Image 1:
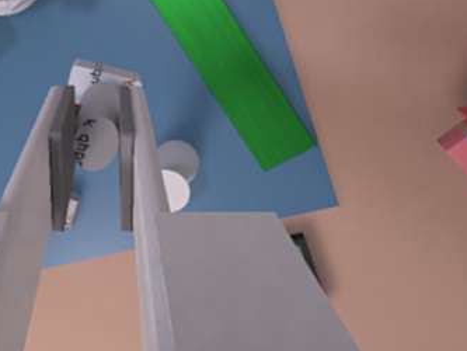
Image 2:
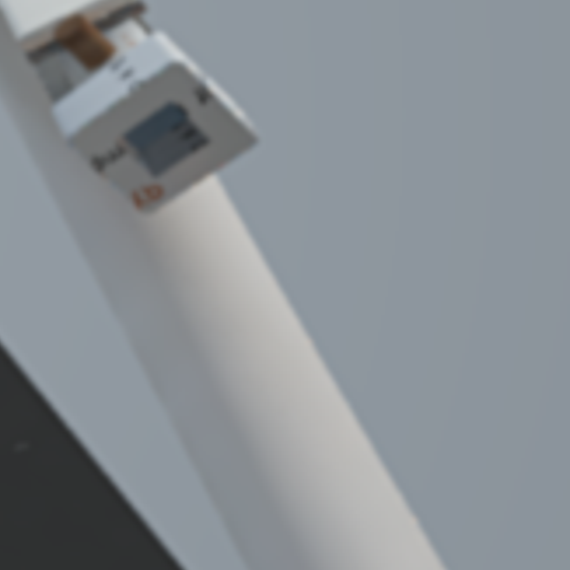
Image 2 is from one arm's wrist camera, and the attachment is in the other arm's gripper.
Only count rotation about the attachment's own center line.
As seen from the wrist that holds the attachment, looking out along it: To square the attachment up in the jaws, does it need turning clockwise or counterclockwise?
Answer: counterclockwise
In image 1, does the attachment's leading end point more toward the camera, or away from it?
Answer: away
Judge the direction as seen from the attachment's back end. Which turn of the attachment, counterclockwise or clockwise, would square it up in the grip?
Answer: counterclockwise
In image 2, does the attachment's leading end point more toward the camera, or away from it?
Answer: toward
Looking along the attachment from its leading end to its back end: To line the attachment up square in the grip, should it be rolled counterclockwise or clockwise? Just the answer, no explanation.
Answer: clockwise
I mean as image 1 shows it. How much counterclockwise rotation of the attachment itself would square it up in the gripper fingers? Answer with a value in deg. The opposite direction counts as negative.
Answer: 14
